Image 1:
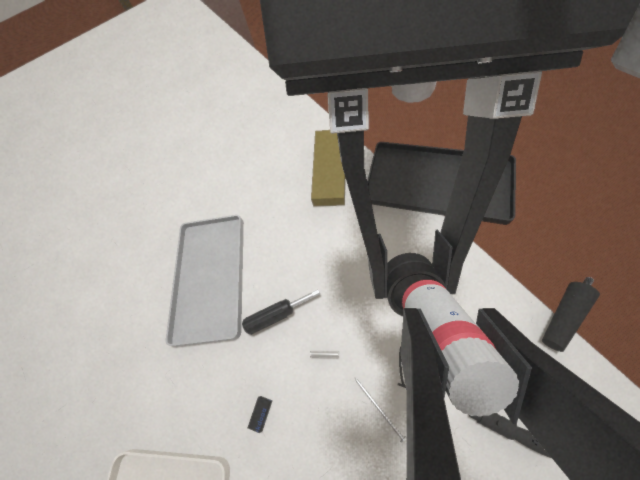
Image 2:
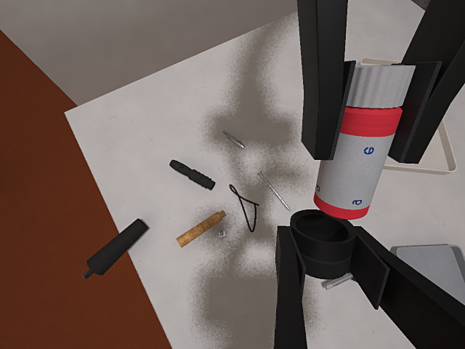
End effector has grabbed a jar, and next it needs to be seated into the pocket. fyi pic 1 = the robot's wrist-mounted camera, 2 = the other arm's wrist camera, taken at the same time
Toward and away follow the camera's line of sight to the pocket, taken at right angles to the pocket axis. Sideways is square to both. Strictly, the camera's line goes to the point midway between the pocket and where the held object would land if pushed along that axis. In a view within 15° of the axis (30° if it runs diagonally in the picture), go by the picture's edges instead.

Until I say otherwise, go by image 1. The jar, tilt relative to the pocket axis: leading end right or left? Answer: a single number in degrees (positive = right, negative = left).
-4

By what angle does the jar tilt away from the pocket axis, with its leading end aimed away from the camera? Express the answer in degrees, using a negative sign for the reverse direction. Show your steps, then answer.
Leading end at (423, 298)
50 mm back along its center line: (469, 367)
If it were straight, that would be at (465, 382)
The difference has a component of 12.1 px towards the camera
At about 1.91 px/mm, that's 12.1 / 1.91 = 6.3 mm
Its tail end leans asin(6.3 / 50) = 7° that way, so its leading end points away from the camera
Answer: 7

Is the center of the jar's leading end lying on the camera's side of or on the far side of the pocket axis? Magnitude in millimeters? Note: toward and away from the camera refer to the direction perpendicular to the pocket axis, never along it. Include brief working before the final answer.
Image 1: leading end at (423, 298), pocket at (416, 295)
Image 2: leading end at (338, 206), pocket at (321, 224)
Let g be the gap along the axis, d the offset away from image 1's camera, and s the offset to the right in image 1
s ≈ 2.7 mm
In image 1 it looks 2.6 mm out along the axis: 0.64 g + 0.77 d - 0.01 s = 2.6
In image 2 it looks 6.1 mm across the axis (right is positive): -0.74 d - 0.67 s = 6.1
Solving: g = 17.0 mm, d = -10.7 mm
Answer: camera's side, 10.7 mm
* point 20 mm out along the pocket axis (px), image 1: (427, 318)
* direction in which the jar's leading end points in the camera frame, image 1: [0.02, -0.30, 0.95]
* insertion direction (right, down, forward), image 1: [0.02, -0.43, 0.90]
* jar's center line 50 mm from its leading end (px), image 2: (367, 96)
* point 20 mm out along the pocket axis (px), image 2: (326, 191)
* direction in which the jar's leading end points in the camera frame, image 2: [0.03, 0.88, 0.47]
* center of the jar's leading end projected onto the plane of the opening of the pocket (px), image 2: (333, 236)
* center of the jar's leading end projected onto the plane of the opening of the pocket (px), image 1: (414, 280)

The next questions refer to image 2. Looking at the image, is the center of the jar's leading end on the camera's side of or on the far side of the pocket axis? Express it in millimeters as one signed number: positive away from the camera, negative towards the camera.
-9.1

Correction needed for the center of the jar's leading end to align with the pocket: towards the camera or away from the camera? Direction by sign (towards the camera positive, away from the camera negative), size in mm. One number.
-9.1
